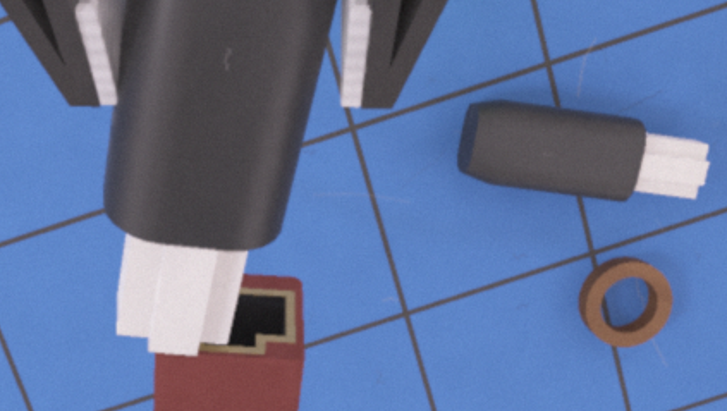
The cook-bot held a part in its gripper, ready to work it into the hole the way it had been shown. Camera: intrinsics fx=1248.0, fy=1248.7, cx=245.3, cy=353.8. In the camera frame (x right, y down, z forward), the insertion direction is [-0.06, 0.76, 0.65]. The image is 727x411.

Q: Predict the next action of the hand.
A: Tilt the part's rear end 6.5° to the left, pivoting on its tip. Turn it 4.7° clockwise, as seen from its rear end. Move the part 6.5 mm to the right and 4.5 mm away from the viewer. Then push it straight in.

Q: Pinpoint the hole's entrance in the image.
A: (231, 312)

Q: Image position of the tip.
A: (171, 320)

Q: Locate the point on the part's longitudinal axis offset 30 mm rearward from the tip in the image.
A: (216, 73)

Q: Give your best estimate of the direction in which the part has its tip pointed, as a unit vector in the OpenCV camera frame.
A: [-0.18, 0.73, 0.66]

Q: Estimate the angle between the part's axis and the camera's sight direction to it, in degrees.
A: 49.7°

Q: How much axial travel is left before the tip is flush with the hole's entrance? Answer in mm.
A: 2.1 mm

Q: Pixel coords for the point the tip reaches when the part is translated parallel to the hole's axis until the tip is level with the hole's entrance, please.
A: (170, 335)

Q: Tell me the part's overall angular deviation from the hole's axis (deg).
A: 6.6°
